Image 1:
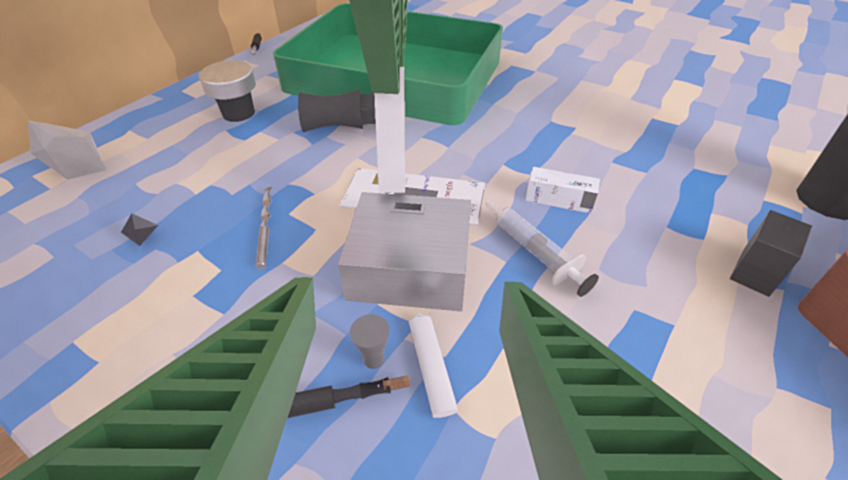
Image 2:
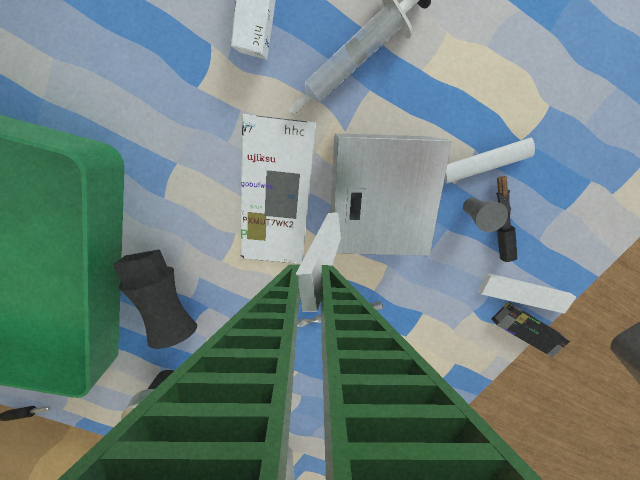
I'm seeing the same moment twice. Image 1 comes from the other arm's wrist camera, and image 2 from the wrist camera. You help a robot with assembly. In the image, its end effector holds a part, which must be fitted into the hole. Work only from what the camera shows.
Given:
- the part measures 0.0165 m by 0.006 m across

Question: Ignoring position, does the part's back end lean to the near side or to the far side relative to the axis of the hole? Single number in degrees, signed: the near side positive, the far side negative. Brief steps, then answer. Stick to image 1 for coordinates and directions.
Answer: If it were straight, the part would be seen about 51° from end-on
It's seen about 62° from end-on
Its back end leans 62 - 51 = 11° to the far side, so its tip points to the near side
Answer: -11
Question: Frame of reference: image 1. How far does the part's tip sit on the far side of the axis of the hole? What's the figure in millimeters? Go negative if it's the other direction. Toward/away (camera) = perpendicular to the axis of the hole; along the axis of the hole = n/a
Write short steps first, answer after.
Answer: Image 1: tip at (392, 190), hole at (407, 206)
Image 2: tip at (334, 225), hole at (355, 206)
Let g be the gap along the axis, d the offset away from image 1's camera, and s the offset to the right in image 1
s ≈ -9.3 mm
In image 1 it looks 10.5 mm out along the axis: 0.75 g + 0.66 d + 0.01 s = 10.5
In image 2 it looks -16.1 mm across the axis (right is positive): -0.96 d + 0.28 s = -16.1
Solving: g = 1.8 mm, d = 14.1 mm
Answer: 14.1
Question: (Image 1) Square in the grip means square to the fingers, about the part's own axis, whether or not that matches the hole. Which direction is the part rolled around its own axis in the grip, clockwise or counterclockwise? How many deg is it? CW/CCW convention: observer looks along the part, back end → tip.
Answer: 9° counterclockwise
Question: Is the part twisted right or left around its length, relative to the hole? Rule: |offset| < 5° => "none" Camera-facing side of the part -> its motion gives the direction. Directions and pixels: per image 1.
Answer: right
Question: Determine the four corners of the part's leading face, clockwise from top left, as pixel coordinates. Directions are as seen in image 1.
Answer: (379, 188), (404, 188), (405, 192), (378, 192)
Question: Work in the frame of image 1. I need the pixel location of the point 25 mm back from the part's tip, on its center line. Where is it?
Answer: (391, 153)
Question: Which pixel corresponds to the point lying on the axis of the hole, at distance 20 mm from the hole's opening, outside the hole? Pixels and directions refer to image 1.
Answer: (406, 180)
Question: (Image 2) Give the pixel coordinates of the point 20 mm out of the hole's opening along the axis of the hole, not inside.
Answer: (360, 217)
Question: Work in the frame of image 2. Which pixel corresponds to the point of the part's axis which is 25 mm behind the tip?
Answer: (328, 241)
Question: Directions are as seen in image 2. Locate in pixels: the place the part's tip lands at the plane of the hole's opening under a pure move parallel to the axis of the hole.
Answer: (334, 224)
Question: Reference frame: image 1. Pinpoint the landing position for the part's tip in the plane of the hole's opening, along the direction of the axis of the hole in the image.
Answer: (392, 192)
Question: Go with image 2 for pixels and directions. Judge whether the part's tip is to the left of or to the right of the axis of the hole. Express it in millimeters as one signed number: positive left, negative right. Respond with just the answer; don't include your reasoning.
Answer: 15.3
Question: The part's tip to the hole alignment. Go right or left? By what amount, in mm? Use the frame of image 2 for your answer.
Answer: 15.3 mm right
